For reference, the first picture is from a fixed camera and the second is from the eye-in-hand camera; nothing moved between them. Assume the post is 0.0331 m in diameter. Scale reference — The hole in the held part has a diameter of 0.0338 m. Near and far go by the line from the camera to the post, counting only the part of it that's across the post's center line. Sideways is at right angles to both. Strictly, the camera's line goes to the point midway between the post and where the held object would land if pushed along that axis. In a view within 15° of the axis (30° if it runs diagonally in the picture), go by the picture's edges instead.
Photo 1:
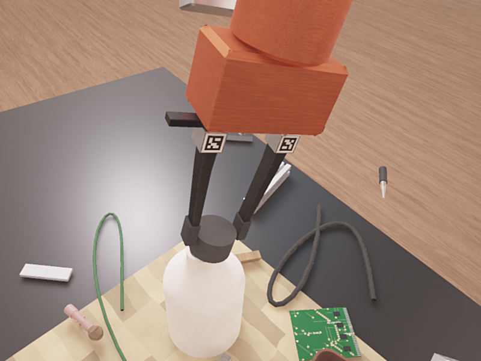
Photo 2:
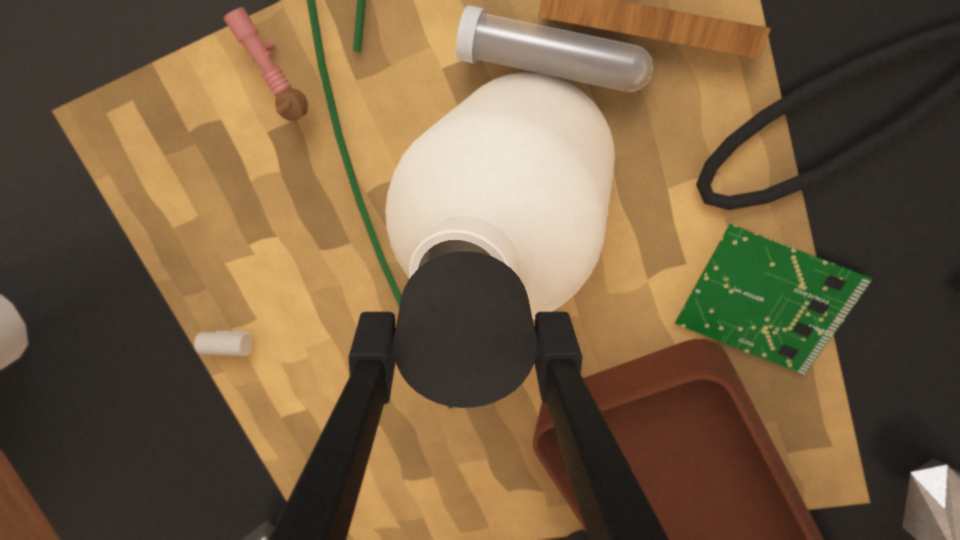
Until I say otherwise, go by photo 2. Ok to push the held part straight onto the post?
Not yet. Swing the held part's back end 13° to the left and 7° away from the viewer, pivoting on its leading end. Move the held part 5.5 mm to the left and 4.1 mm toward the viewer. Then guide it straight on.
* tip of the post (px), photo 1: (204, 248)
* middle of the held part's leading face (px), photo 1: (209, 247)
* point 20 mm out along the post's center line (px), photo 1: (203, 233)
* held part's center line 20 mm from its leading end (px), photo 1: (214, 231)
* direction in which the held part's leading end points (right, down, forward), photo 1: [-0.28, 0.78, 0.56]
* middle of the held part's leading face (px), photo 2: (464, 310)
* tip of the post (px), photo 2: (459, 280)
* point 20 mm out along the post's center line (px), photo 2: (442, 312)
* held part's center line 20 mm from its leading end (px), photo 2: (465, 345)
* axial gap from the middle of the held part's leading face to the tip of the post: 7.0 mm
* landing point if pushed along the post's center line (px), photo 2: (470, 299)
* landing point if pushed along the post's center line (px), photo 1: (209, 251)
